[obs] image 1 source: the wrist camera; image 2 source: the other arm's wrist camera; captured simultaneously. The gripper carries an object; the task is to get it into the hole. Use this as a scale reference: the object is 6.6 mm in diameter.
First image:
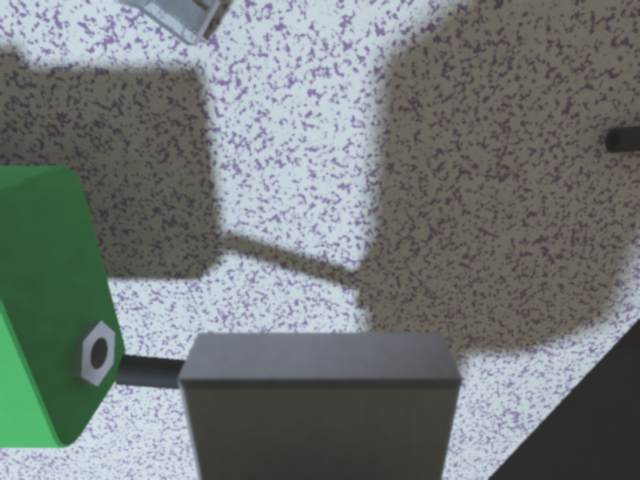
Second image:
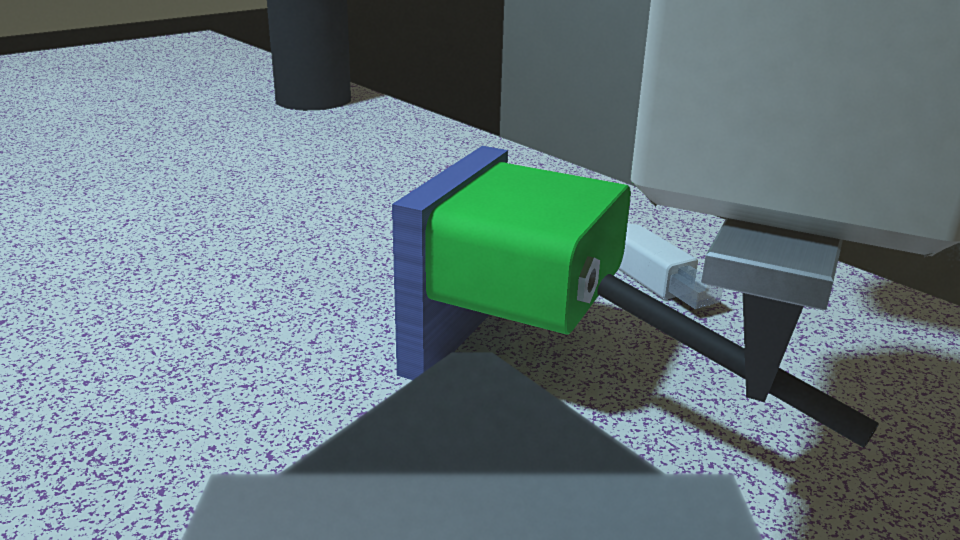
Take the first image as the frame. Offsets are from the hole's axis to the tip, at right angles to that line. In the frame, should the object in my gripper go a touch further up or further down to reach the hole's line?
up

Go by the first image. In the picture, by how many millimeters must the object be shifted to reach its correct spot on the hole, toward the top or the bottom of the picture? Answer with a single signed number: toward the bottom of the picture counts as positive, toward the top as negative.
-3.4 mm

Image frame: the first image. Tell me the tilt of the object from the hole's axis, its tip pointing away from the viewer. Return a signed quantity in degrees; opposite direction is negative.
-17

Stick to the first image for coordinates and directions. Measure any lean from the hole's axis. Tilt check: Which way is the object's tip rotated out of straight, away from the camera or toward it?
The tip is rotated 17° toward the camera.

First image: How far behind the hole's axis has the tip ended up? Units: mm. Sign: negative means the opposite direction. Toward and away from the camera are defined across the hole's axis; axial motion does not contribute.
+1.1

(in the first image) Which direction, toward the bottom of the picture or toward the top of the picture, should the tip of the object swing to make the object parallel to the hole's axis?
Down

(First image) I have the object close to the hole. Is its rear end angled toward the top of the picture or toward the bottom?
Bottom
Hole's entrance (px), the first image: (99, 353)
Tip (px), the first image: (120, 369)
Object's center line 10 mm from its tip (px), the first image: (167, 373)
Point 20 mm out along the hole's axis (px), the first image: (188, 353)
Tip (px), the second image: (604, 284)
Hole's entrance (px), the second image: (591, 280)
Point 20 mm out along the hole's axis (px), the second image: (663, 297)
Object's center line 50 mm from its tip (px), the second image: (773, 380)
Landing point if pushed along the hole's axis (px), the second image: (588, 280)
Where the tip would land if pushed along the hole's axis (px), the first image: (99, 369)
